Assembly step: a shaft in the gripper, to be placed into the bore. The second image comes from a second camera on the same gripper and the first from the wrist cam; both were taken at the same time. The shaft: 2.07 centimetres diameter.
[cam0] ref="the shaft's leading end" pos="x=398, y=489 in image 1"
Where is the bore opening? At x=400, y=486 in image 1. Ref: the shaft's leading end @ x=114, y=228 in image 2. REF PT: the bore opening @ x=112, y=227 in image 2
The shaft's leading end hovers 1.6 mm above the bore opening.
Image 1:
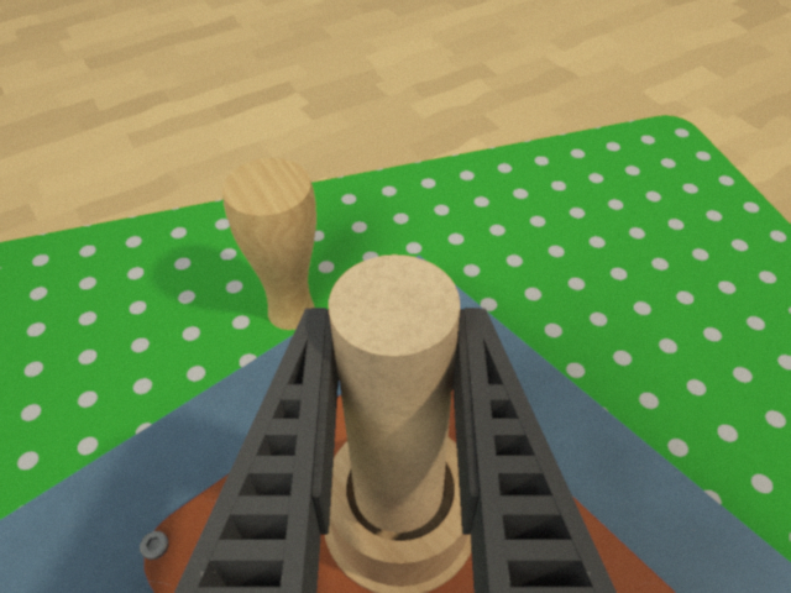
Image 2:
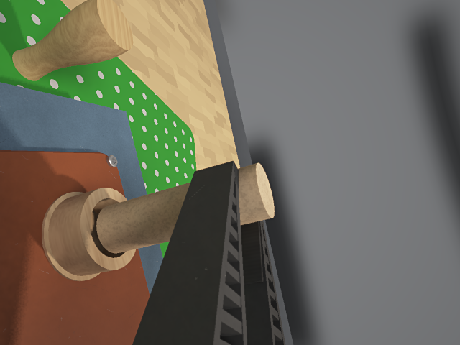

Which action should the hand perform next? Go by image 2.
It's lined up and straight, so push it straight in.
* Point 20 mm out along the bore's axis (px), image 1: x=400, y=447
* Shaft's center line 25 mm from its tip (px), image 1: x=397, y=436
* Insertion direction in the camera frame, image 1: [0.01, 0.64, 0.77]
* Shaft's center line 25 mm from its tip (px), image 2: x=164, y=216
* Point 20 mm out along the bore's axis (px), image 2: x=151, y=217
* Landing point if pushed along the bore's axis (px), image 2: x=111, y=229
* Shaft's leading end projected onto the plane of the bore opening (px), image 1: x=398, y=491
